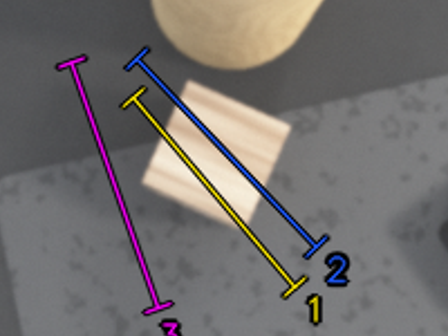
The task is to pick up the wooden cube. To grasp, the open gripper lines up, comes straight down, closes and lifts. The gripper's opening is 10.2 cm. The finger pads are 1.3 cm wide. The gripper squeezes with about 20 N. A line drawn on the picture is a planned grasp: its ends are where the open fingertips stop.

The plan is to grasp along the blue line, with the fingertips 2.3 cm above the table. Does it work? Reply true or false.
true
